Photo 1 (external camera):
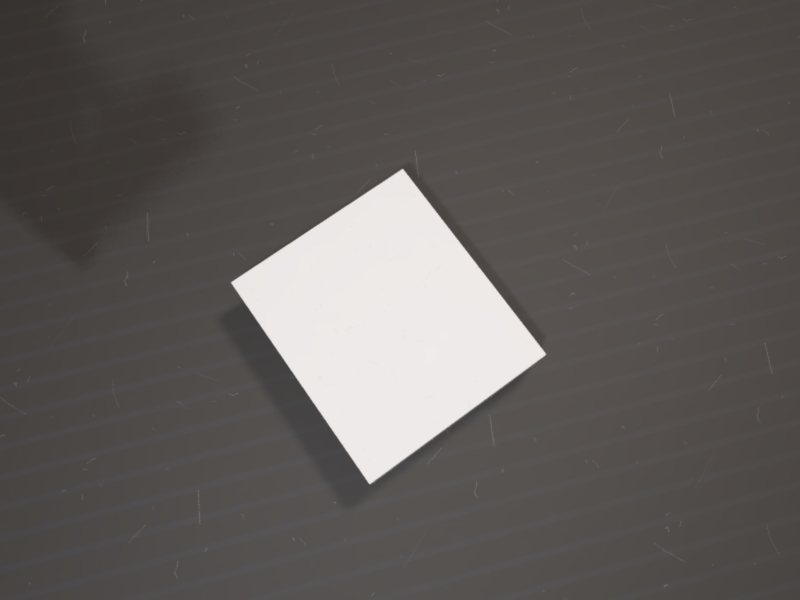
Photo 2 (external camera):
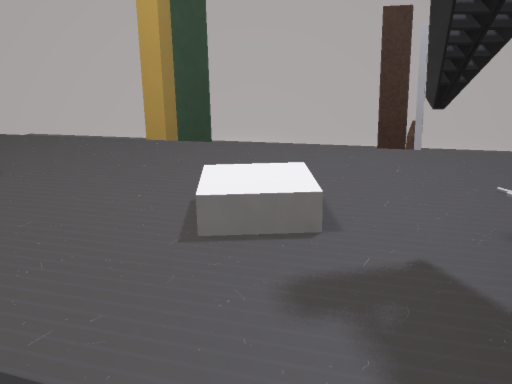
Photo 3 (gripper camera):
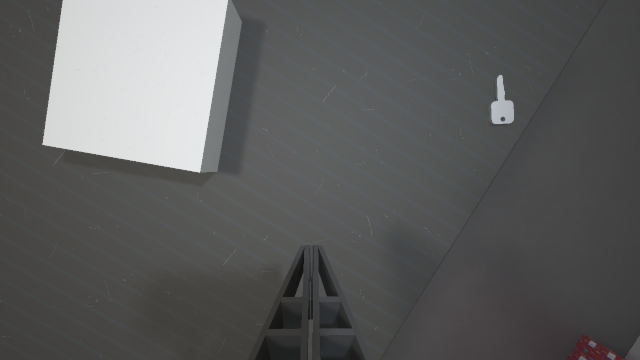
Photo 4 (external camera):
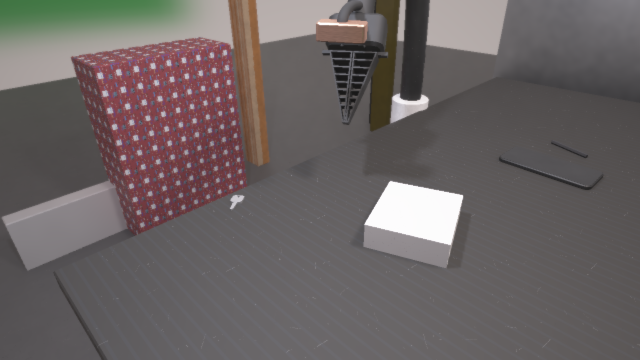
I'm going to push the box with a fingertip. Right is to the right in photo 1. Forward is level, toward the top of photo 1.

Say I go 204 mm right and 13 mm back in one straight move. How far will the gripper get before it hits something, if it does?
All the way
